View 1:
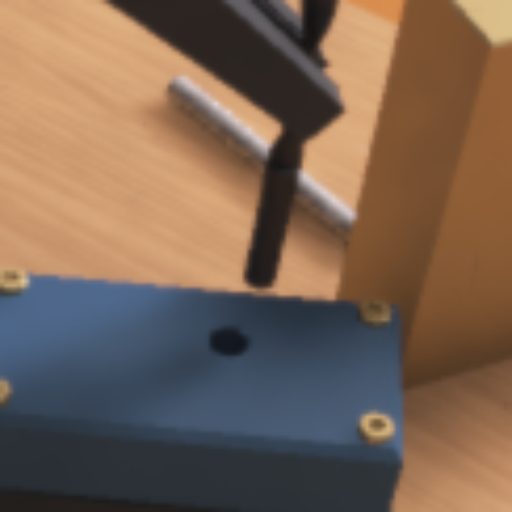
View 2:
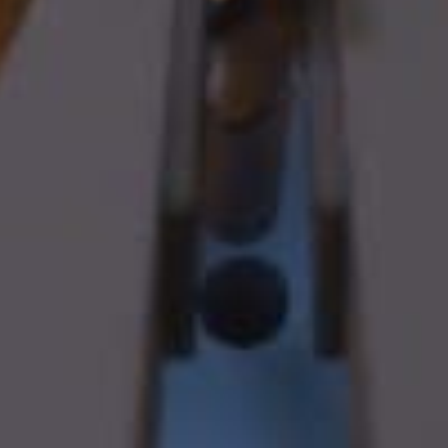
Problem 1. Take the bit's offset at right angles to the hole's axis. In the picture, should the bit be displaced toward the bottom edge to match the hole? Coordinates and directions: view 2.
Yes
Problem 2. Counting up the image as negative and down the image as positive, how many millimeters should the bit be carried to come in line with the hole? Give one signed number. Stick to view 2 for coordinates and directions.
+4 mm
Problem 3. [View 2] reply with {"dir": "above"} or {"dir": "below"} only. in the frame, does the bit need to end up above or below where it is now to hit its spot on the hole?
{"dir": "below"}
